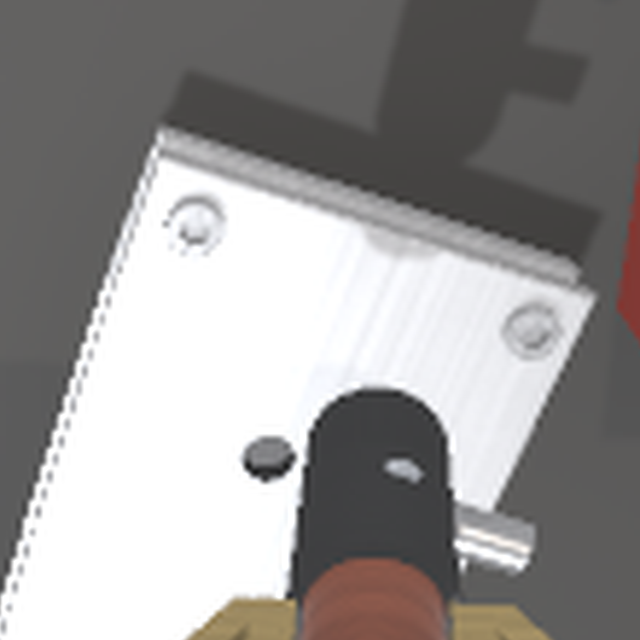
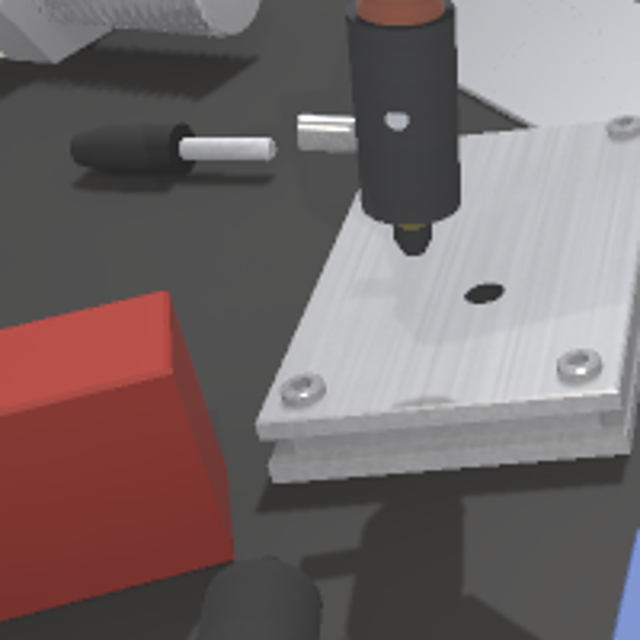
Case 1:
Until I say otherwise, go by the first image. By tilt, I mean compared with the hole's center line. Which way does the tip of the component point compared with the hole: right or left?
Right
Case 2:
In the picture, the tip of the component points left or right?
right
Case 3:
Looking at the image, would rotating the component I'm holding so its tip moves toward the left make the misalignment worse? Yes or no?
No
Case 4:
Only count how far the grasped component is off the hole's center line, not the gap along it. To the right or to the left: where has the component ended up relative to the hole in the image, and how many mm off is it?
To the right, 11.6 mm
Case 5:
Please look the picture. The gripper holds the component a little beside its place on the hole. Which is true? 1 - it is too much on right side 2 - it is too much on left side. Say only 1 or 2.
1
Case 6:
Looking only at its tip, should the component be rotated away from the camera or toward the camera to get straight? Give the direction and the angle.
Toward the camera, 5°
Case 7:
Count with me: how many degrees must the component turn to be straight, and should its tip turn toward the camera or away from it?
5 degrees, toward the camera.
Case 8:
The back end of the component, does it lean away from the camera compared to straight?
No
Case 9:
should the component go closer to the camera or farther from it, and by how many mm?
farther from the camera, 12.4 mm
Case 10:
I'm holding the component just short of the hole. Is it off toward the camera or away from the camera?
It's off toward the camera.
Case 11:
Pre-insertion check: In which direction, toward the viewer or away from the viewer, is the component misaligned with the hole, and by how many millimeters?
Toward the viewer, 12.4 mm
